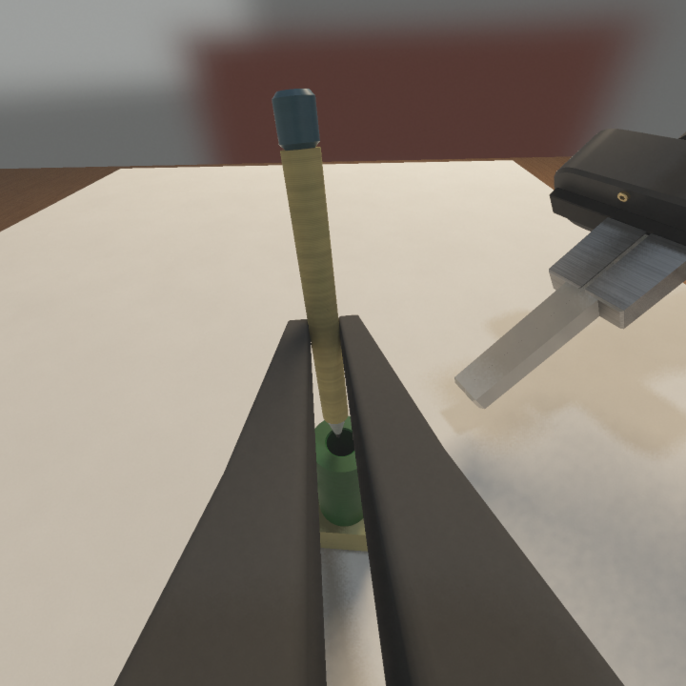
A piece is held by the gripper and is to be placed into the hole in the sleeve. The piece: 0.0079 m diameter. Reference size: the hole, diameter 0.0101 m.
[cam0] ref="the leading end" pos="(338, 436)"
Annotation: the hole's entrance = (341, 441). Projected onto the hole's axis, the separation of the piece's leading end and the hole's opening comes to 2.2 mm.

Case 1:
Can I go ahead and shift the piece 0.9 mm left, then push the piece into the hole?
No. That move goes the wrong way. Tilt the piece's rear end 2.9° right and 9.0° to the near side, pivoting on its leading end. Move the piece 0.9 mm right. Then slide it straight in.
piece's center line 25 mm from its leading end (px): (330, 376)
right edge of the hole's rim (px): (356, 440)
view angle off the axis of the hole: 32.1°
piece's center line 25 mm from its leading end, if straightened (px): (335, 385)
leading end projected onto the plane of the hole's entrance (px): (338, 440)
